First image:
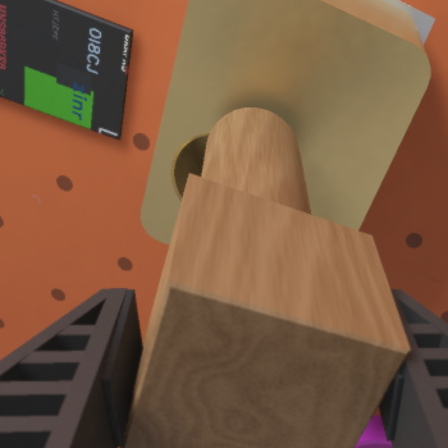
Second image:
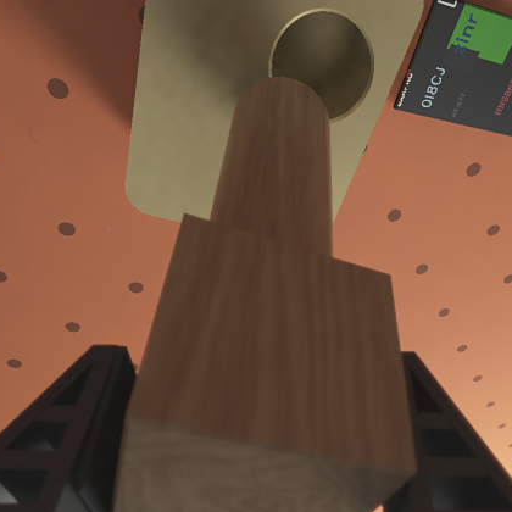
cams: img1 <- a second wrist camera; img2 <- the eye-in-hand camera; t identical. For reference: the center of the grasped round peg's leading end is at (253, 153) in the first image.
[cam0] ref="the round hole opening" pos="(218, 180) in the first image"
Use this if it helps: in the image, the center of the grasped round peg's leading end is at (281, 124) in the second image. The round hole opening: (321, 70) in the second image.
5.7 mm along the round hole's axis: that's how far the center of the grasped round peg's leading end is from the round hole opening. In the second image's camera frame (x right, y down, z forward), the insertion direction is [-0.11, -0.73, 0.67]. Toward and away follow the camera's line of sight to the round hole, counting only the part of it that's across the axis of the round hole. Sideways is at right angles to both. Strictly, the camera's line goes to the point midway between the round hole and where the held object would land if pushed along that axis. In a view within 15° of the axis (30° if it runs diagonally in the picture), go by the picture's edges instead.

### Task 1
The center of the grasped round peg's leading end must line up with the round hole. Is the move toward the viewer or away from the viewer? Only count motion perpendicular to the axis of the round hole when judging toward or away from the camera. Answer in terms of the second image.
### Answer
toward

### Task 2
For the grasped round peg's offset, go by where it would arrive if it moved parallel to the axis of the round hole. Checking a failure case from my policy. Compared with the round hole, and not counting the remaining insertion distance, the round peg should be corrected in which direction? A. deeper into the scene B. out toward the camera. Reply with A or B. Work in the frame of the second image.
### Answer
B

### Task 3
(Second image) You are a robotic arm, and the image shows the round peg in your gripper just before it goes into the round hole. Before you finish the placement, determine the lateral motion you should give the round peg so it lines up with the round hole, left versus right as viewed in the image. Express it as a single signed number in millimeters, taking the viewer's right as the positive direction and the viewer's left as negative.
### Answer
+13 mm

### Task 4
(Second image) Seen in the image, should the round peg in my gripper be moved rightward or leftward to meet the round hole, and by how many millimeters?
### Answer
Rightward, 13 mm
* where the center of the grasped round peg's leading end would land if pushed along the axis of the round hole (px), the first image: (255, 145)
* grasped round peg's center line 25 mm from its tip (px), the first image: (253, 190)
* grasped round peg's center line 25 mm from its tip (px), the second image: (276, 177)
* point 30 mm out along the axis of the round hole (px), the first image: (200, 231)
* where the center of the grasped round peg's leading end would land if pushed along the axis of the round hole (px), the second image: (280, 115)

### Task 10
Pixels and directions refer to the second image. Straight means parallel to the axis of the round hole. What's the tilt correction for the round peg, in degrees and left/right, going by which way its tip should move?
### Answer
7° left
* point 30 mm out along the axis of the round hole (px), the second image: (338, 120)

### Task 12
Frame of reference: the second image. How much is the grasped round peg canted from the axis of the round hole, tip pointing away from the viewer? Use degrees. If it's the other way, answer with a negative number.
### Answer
-1

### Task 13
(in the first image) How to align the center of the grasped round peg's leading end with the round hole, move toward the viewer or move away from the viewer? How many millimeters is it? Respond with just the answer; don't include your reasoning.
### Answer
13 mm away

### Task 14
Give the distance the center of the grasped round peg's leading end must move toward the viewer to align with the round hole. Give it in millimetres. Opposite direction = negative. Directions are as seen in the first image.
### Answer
-13
